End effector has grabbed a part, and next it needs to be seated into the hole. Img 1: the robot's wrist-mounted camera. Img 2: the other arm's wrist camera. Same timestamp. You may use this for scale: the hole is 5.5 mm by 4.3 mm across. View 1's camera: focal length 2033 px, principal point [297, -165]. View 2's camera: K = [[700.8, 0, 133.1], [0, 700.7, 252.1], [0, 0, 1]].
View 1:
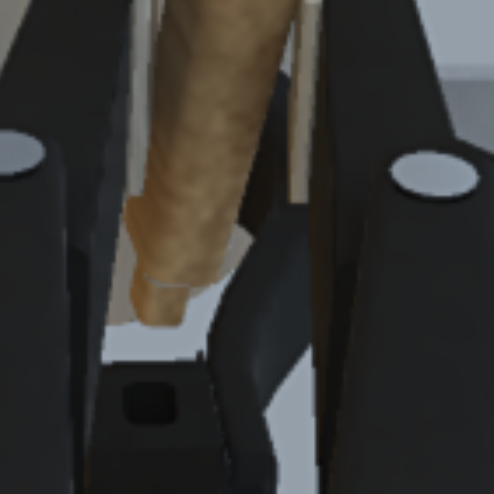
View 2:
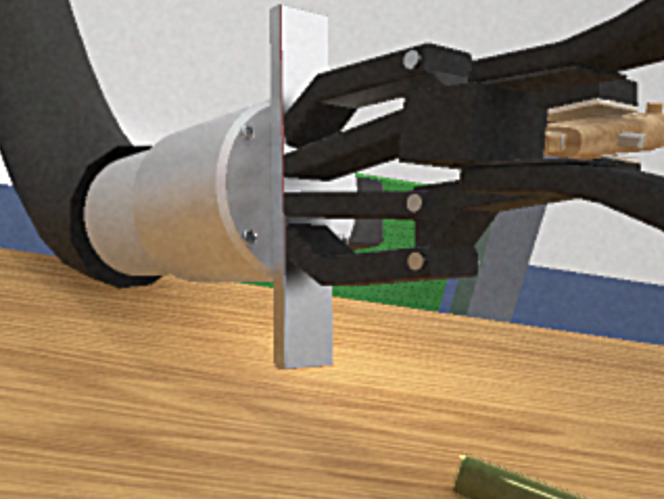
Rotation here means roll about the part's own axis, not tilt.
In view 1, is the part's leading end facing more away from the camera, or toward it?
Away

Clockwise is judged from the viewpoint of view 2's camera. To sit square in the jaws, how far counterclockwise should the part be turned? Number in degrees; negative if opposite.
17
